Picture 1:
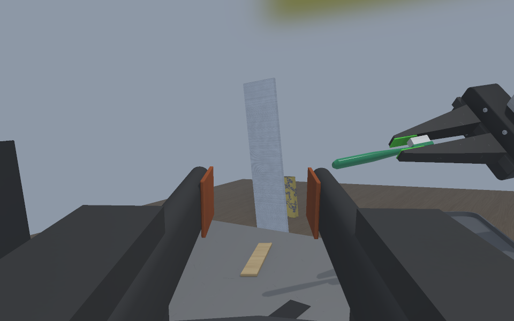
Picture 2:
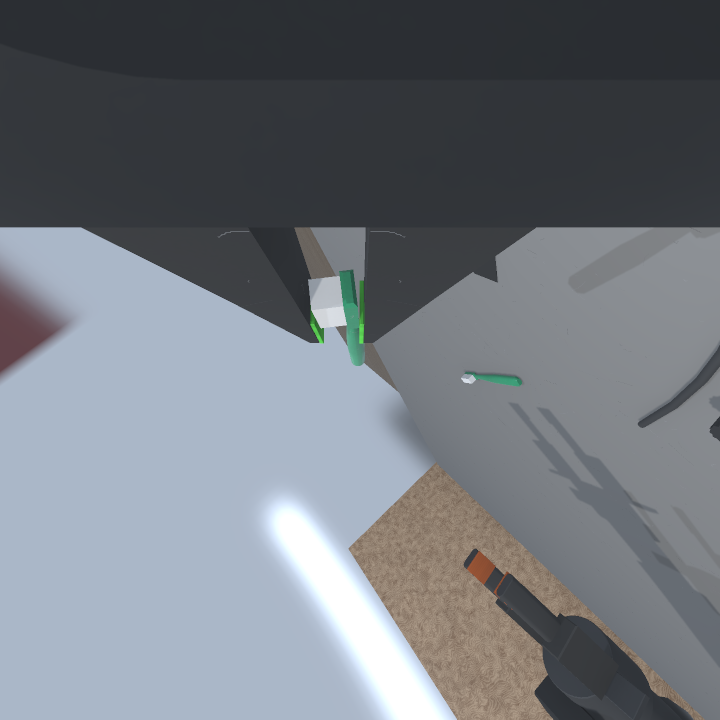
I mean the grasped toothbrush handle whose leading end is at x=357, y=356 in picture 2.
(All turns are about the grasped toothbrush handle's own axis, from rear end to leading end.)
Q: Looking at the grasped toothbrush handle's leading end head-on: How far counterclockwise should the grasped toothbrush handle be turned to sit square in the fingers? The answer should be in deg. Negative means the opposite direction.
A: 7

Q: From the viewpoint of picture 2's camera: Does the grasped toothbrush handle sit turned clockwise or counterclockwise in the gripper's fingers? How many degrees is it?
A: counterclockwise, 7°
